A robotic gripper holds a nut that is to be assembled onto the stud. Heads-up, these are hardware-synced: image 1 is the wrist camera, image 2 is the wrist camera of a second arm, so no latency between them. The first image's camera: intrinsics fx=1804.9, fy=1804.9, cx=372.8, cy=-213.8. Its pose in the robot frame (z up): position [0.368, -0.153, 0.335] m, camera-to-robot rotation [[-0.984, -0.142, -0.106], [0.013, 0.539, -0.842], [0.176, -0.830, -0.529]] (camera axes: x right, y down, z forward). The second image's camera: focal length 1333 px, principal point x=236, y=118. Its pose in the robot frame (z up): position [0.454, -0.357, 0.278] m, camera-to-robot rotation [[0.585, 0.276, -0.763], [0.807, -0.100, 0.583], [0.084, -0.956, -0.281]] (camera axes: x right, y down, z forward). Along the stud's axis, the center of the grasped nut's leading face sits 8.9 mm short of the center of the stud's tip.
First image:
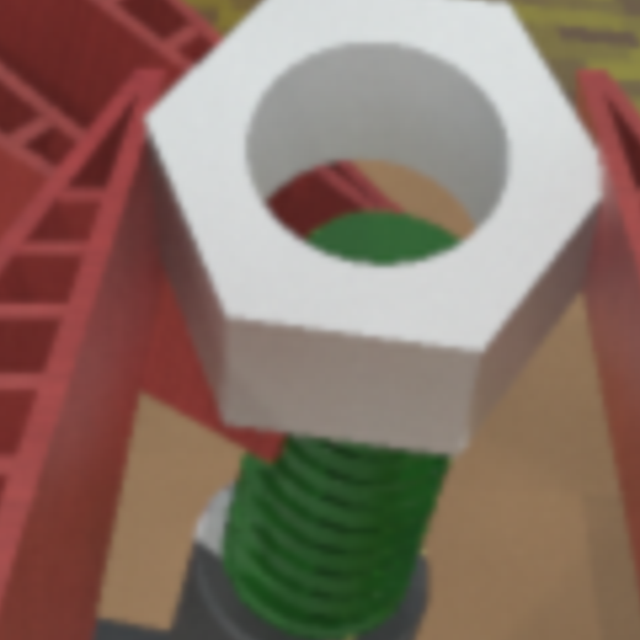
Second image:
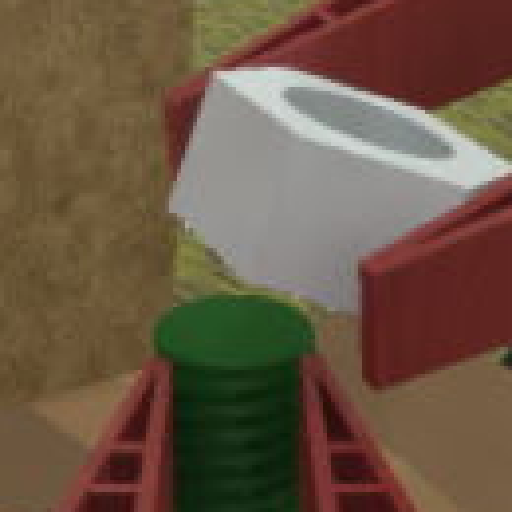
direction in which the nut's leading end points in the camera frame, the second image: [-0.31, 0.92, 0.24]
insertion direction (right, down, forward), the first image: [-0.22, 0.86, 0.46]
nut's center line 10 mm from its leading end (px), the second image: x=347, y=177
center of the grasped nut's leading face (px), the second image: x=318, y=255
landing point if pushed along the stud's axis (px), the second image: x=317, y=325
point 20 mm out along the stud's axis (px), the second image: x=234, y=165
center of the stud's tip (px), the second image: x=234, y=326
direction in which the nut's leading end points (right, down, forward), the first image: [-0.07, 0.71, 0.70]
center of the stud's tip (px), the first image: x=401, y=280
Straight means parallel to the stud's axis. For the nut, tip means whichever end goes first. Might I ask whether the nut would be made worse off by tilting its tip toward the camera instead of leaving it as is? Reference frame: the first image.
No
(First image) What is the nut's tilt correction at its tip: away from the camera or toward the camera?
The tip needs 17.6° toward the camera.
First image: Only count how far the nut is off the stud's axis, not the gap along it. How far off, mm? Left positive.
4 mm
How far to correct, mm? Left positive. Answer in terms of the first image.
-4 mm
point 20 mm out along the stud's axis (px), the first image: x=454, y=111
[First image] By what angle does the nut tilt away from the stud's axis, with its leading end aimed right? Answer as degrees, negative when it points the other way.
5.0
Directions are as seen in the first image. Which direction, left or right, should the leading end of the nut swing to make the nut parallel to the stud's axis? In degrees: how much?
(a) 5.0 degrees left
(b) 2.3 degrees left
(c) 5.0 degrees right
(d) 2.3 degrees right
a
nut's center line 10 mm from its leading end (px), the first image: x=372, y=197
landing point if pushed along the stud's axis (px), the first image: x=342, y=337
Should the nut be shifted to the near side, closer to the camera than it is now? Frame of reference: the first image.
No
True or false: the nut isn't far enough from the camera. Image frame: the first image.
True
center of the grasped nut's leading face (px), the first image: x=364, y=262
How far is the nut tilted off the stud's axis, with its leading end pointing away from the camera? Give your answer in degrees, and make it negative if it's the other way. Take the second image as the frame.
-2.6
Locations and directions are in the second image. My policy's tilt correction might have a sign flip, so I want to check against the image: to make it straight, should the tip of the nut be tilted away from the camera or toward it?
The tip should be tilted away from the camera.
